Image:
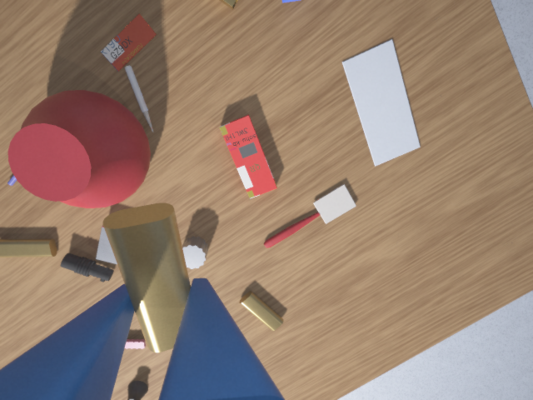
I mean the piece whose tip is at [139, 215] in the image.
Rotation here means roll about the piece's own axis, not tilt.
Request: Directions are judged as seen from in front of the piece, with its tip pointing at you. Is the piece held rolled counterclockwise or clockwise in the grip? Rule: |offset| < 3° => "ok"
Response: counterclockwise
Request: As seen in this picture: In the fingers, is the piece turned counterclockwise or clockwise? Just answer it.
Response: counterclockwise
